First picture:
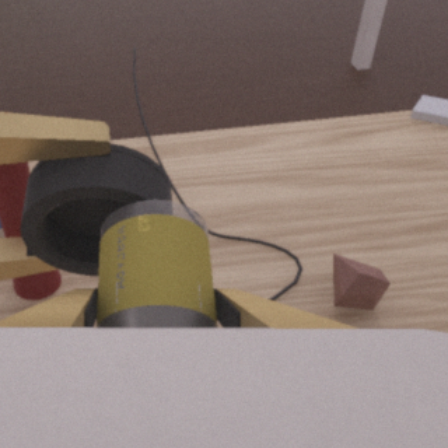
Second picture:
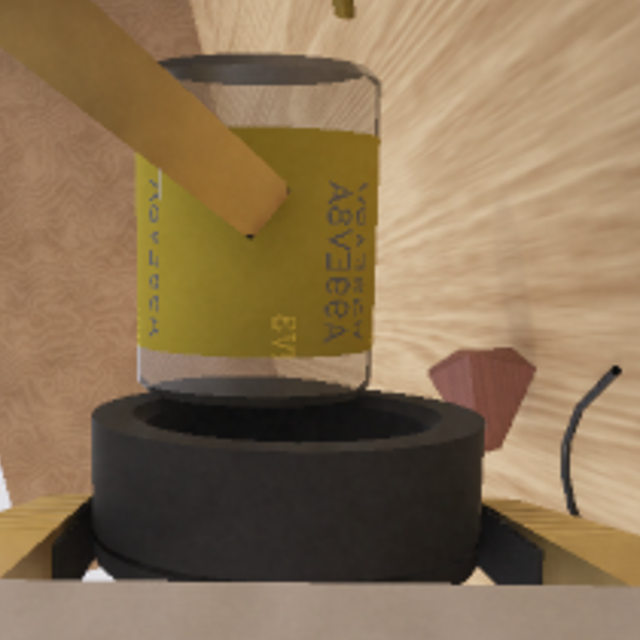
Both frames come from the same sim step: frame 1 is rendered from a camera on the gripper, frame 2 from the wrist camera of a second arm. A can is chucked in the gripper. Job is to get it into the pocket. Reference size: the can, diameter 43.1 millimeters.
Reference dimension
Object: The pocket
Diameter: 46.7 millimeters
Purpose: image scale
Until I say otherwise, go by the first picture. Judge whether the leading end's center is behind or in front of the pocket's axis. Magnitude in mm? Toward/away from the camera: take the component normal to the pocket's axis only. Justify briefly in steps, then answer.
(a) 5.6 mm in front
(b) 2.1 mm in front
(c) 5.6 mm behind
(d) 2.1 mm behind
The first picture: leading end at (153, 230), pocket at (97, 237)
The second picture: leading end at (253, 390), pocket at (287, 412)
Let g be the gap along the axis, d the offset away from the first picture's camera, and s the offset to the right in the first picture
s ≈ 23.1 mm
In the first picture it looks -4.0 mm out along the axis: 0.82 g + 0.58 d - 0.04 s = -4.0
In the second picture it looks -6.3 mm across the axis (right is positive): 1.0 d - 0.03 s = -6.3
Solving: g = 0.2 mm, d = -5.6 mm
Final answer: a
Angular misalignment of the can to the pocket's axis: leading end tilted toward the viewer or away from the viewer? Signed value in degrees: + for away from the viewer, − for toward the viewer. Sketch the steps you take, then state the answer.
If it were straight, the can would be seen about 54° from end-on
It's seen about 54° from end-on
Its rear end leans 54 - 54 = 0°
Final answer: 0
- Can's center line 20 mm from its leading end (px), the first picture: (154, 272)
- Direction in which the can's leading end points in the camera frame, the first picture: [0.01, -0.83, 0.55]
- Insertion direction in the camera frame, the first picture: [0.01, -0.83, 0.56]
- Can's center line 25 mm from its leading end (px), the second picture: (255, 253)
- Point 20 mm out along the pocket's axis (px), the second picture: (289, 289)
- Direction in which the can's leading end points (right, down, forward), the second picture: [-0.02, 0.98, 0.18]
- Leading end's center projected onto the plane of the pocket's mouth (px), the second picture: (253, 391)
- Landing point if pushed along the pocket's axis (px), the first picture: (153, 230)
